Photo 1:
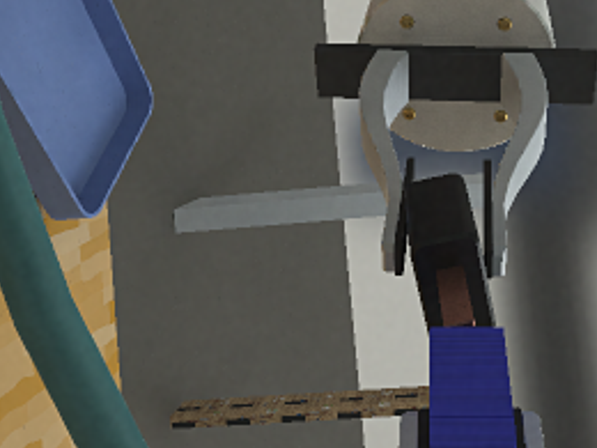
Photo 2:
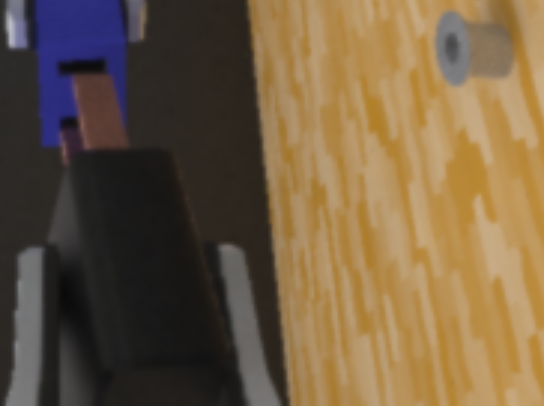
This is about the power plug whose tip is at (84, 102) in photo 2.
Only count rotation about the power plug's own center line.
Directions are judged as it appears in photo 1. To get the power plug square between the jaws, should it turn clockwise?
yes

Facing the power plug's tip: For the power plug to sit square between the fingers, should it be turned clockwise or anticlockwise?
clockwise

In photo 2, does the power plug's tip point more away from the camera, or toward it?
away
